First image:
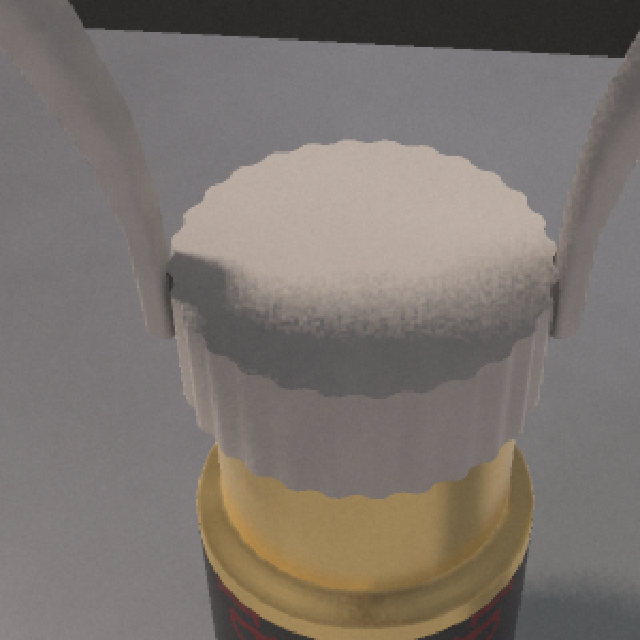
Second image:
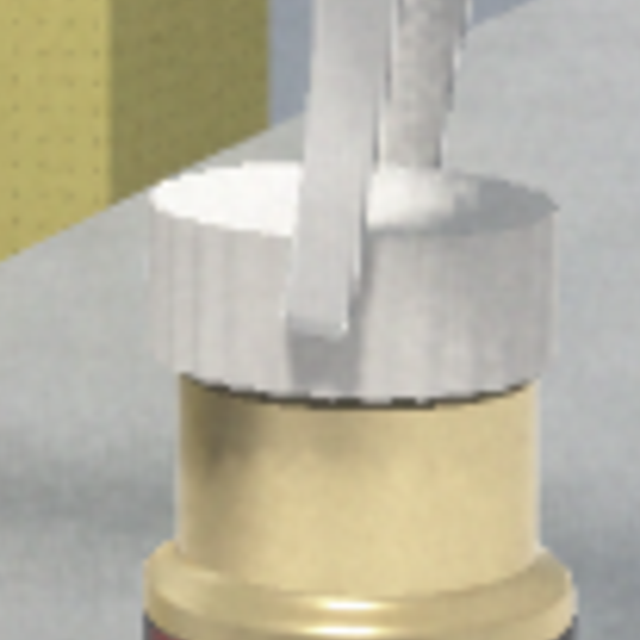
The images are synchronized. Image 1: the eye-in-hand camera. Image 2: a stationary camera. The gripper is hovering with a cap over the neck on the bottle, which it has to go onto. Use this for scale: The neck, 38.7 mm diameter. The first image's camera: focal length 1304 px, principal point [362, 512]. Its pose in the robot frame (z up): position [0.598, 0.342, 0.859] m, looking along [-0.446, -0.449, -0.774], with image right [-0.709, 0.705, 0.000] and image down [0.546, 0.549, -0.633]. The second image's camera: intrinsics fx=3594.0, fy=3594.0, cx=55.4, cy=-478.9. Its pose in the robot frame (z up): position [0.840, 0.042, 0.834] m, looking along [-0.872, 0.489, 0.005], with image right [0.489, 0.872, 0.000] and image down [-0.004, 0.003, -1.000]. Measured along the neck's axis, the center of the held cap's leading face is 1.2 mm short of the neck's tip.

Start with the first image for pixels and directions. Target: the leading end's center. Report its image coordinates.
[362, 360]

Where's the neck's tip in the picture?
[365, 370]

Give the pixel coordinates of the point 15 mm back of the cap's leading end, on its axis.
[362, 266]

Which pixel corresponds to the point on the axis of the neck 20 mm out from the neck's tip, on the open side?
[366, 241]

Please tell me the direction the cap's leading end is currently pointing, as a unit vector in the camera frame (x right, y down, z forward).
[0.00, 0.62, 0.78]

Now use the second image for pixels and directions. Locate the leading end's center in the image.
[351, 350]

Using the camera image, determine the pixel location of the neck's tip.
[357, 360]

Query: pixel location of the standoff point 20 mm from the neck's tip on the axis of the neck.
[357, 175]

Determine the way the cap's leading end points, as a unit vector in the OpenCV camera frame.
[-0.01, 1.00, 0.00]

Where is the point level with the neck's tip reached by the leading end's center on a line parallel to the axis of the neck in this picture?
[351, 361]

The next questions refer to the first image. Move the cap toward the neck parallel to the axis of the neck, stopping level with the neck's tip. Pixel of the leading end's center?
[362, 367]
